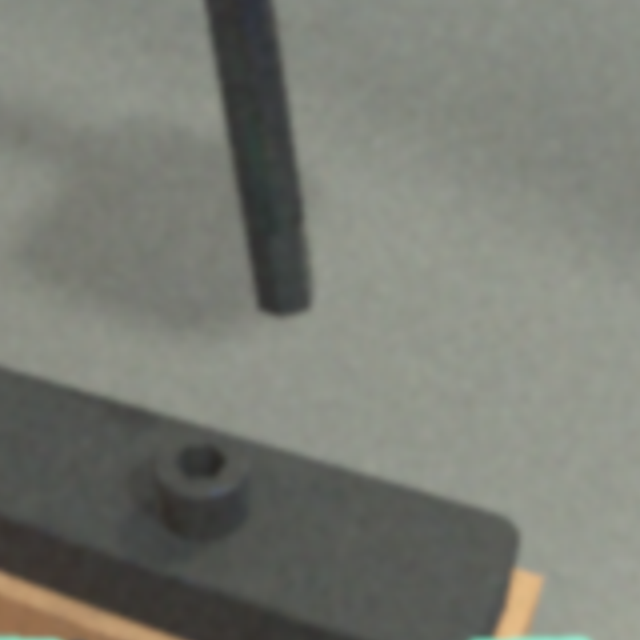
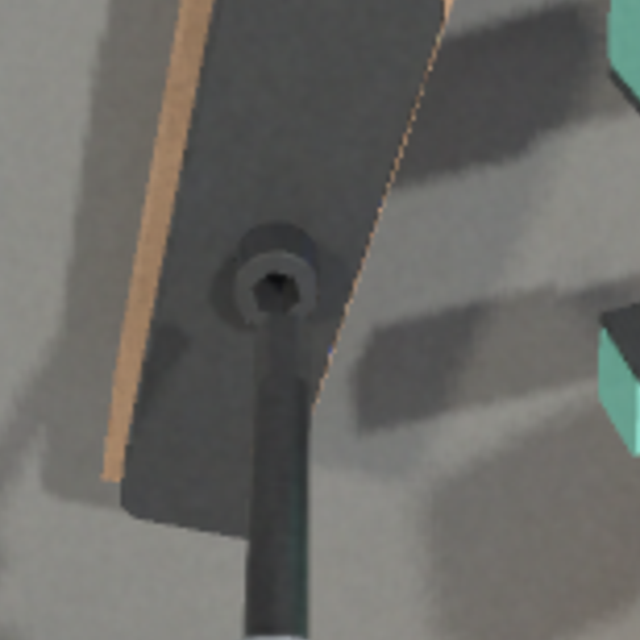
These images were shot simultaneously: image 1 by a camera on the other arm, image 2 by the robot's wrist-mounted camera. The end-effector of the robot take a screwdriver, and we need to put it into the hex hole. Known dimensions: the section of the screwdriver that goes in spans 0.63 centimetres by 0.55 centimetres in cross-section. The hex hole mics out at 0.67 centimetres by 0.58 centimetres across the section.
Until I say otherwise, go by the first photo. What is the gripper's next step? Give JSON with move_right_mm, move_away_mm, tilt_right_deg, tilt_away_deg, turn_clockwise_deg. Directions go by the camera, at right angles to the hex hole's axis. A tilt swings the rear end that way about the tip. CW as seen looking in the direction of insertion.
{"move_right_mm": -10.0, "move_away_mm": 2.8, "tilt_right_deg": 7, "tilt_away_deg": -3, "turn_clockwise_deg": 14}
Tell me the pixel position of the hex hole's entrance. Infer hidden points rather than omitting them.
(200, 461)
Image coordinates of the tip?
(287, 304)
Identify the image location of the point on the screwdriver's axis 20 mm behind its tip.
(259, 129)
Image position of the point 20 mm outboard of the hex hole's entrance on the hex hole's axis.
(192, 323)
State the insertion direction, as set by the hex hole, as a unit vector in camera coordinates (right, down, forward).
[0.01, 0.73, 0.68]
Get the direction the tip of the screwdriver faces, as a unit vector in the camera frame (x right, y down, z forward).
[0.14, 0.76, 0.64]
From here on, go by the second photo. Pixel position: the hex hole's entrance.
(276, 293)
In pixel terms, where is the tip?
(283, 330)
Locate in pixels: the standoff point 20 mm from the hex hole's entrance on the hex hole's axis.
(277, 387)
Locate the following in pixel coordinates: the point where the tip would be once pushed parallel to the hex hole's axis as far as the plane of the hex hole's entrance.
(281, 217)
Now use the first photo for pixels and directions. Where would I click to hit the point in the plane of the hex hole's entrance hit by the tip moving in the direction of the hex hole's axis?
(286, 475)
